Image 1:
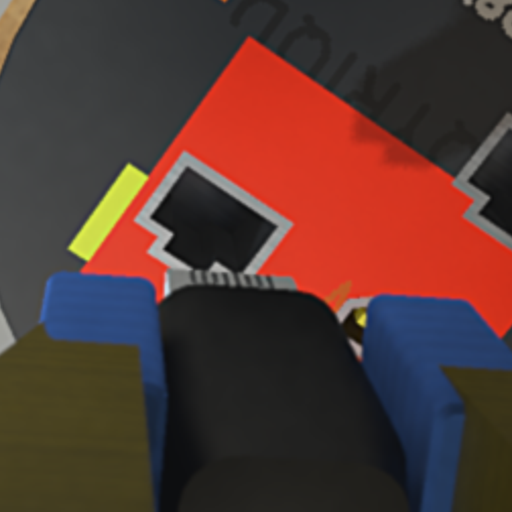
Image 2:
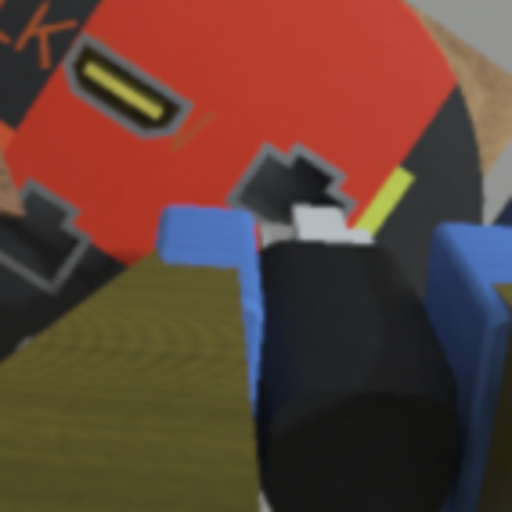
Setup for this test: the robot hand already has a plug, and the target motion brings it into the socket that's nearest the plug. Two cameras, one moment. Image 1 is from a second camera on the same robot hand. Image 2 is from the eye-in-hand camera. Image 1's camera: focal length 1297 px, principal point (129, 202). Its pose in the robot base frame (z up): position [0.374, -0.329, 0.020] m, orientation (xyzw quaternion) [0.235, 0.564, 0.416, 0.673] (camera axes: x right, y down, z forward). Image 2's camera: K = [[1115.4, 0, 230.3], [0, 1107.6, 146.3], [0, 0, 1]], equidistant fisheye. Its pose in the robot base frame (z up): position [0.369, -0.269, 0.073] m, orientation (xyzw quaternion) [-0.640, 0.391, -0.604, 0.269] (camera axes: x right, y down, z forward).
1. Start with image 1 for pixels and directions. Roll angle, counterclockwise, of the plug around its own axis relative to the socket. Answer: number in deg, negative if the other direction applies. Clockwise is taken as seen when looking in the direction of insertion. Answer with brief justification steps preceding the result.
Across its leading end, its midline runs from (163, 301) to (288, 310)
Matched to the socket, that would run from (174, 272) to (276, 339)
So it's rolled about 30° counterclockwise
So: 30
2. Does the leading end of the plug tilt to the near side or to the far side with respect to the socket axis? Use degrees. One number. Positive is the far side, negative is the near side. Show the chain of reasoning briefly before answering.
If it were straight, the plug would be seen about 22° from end-on
It's seen about 19° from end-on
Its rear end leans 22 - 19 = 3° to the near side, so its leading end points to the far side
So: 3
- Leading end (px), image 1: (226, 306)
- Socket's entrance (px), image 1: (213, 222)
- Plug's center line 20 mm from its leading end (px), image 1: (247, 387)
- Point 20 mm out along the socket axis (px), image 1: (222, 286)
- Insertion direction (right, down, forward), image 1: [0.02, -0.30, 0.96]
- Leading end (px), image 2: (311, 254)
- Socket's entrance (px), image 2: (291, 202)
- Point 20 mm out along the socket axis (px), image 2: (306, 242)
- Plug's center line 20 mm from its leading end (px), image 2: (328, 326)
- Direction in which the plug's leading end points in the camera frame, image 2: [-0.01, -0.24, 0.97]
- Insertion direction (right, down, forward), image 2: [-0.04, -0.18, 0.98]
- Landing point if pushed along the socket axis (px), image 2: (291, 202)
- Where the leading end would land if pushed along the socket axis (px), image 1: (213, 221)
